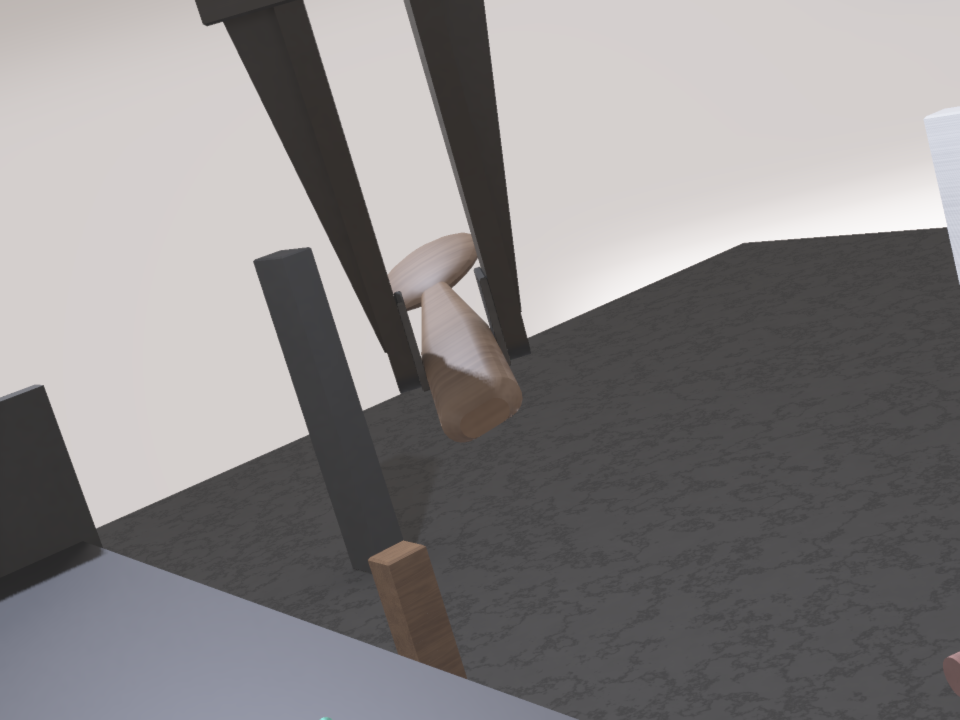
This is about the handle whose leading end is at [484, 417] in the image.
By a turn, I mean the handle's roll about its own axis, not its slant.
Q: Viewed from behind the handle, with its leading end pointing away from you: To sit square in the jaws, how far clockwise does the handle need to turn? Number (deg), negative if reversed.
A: -15.8
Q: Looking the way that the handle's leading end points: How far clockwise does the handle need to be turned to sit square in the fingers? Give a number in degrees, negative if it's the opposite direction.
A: -15.8
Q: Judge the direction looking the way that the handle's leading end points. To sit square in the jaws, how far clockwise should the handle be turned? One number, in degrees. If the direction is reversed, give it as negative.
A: -15.8
